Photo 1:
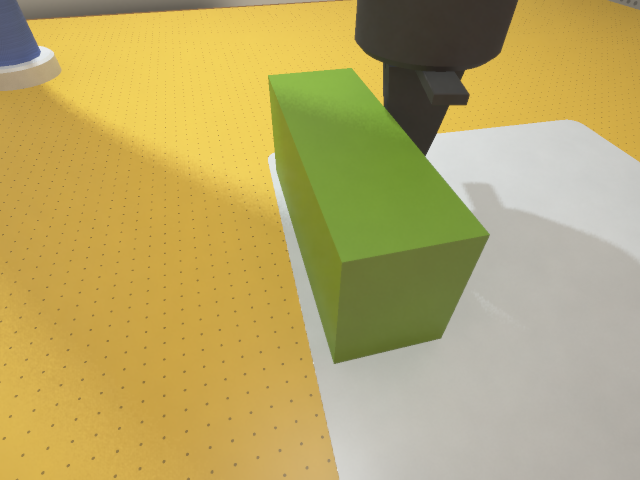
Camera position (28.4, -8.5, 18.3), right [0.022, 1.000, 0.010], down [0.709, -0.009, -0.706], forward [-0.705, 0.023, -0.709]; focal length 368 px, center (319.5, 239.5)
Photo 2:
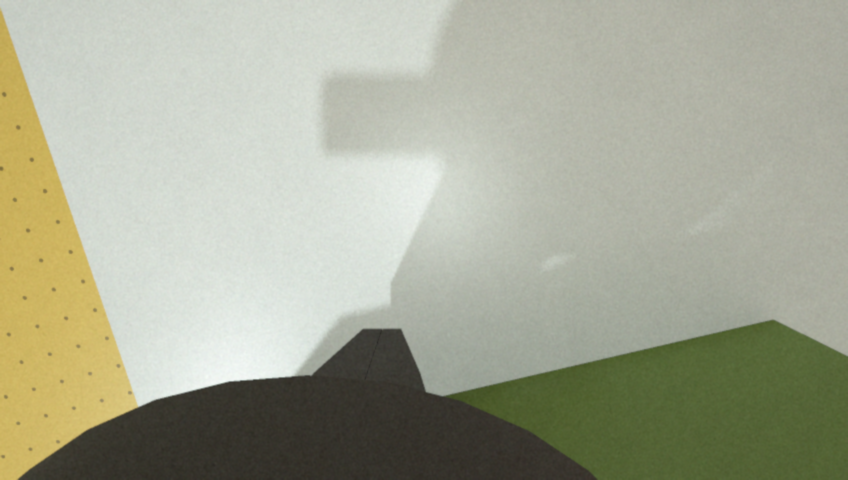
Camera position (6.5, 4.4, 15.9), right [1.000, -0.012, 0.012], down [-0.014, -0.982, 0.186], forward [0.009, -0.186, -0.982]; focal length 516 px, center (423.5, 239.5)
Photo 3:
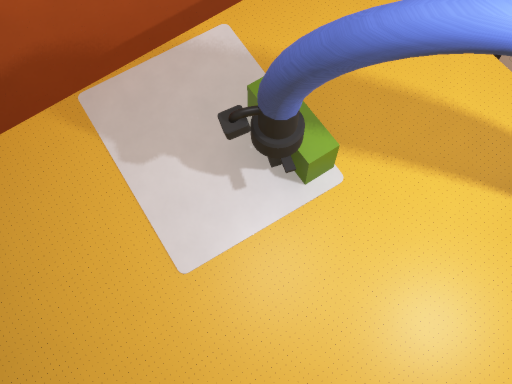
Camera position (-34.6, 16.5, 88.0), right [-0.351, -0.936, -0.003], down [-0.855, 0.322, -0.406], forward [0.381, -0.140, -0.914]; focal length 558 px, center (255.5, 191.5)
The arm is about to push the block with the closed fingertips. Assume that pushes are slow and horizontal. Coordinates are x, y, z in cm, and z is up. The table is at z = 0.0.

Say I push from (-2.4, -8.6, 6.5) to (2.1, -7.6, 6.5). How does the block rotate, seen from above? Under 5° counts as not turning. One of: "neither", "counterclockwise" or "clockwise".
neither
